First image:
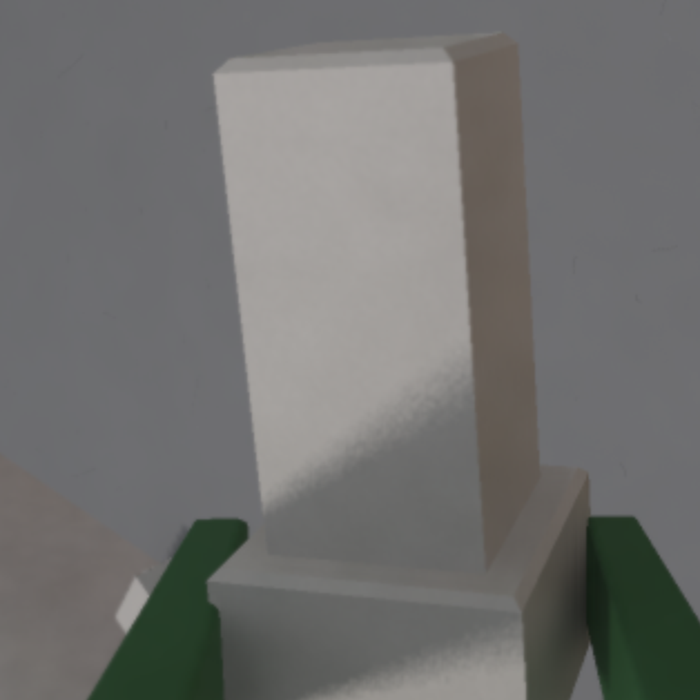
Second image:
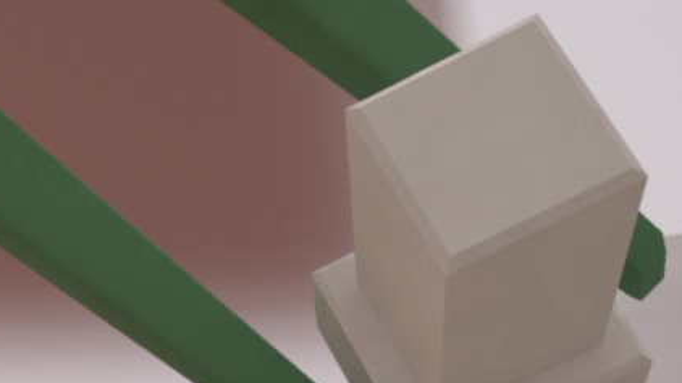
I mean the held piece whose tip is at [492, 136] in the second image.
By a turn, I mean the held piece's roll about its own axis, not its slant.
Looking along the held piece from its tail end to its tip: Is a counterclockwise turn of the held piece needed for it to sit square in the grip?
no
